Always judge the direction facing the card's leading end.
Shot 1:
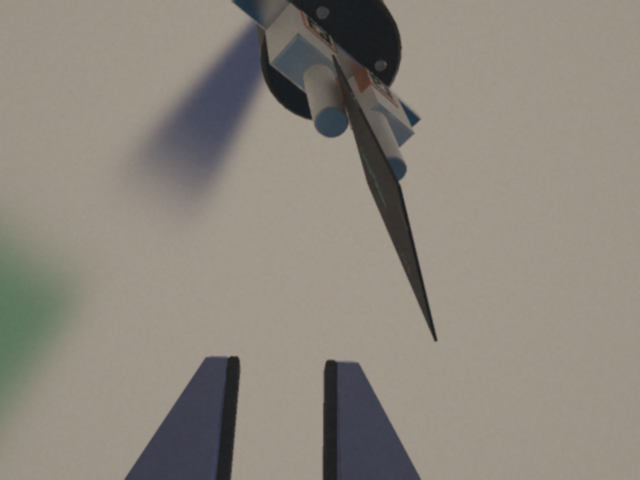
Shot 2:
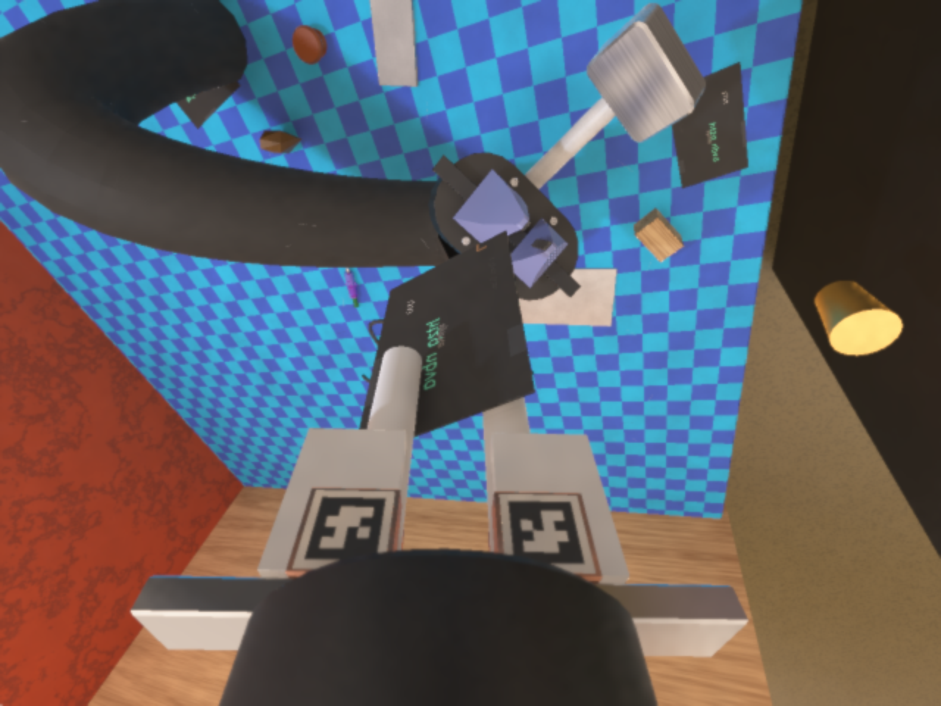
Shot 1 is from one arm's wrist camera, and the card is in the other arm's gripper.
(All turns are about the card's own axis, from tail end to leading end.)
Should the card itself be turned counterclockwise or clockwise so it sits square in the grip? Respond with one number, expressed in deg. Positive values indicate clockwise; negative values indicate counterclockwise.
-32
